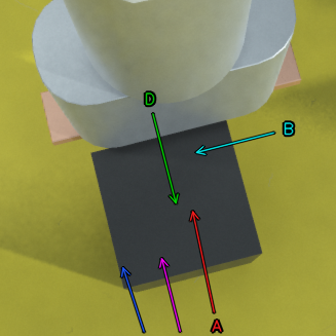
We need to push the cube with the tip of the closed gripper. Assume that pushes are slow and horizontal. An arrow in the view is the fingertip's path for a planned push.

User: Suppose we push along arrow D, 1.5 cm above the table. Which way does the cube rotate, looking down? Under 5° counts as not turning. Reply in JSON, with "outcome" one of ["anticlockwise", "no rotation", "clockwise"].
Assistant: {"outcome": "no rotation"}

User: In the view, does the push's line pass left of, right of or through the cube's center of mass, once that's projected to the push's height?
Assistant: Through it

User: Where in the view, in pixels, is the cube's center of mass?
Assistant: (177, 212)

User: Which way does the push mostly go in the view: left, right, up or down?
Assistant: down
